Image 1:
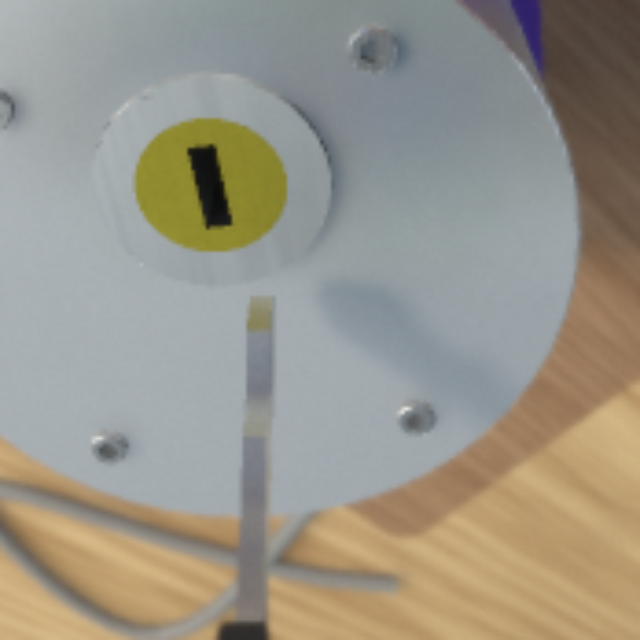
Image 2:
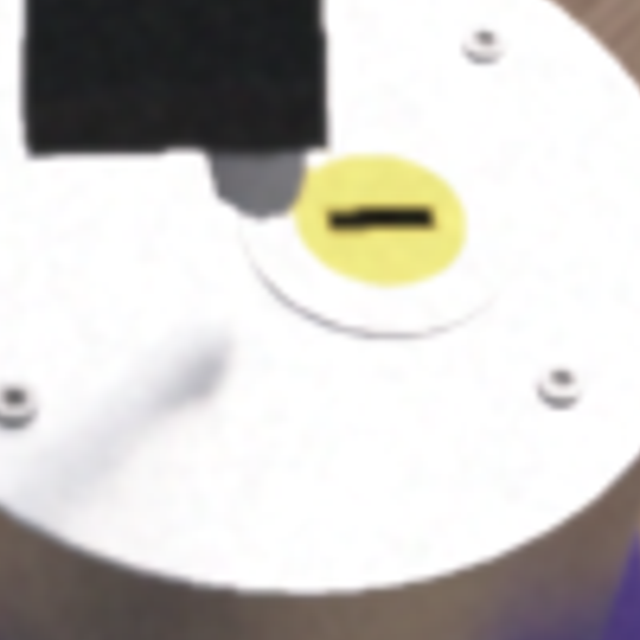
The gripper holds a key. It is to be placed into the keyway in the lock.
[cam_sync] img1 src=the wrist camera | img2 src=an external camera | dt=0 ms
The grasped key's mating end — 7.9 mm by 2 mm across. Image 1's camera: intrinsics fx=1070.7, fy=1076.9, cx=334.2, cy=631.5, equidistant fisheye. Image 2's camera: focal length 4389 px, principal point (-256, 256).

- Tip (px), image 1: (262, 304)
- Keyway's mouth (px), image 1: (210, 187)
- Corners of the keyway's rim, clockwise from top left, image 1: (186, 148), (215, 143), (233, 225), (206, 228)
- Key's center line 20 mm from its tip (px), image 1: (255, 491)
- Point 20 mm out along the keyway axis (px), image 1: (180, 310)
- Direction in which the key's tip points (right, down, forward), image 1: [-0.01, -0.91, 0.41]
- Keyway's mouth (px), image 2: (380, 218)
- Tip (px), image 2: (270, 211)
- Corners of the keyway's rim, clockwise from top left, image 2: (323, 207), (432, 204), (438, 230), (328, 233)
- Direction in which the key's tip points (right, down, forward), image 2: [0.22, 0.60, 0.77]
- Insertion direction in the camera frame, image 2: [-0.03, 0.63, 0.78]
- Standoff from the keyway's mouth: 6 mm
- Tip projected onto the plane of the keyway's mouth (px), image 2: (261, 258)
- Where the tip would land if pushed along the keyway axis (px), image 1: (267, 271)
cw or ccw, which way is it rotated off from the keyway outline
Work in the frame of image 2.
cw
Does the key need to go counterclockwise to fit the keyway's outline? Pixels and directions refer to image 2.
Yes
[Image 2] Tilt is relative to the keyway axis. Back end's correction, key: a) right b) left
a
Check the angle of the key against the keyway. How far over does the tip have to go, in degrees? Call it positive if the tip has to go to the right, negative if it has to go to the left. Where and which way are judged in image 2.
-14°
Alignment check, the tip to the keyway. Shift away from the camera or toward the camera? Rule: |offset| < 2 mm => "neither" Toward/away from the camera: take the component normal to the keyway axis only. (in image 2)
Away
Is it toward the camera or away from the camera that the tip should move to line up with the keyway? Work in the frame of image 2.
Away
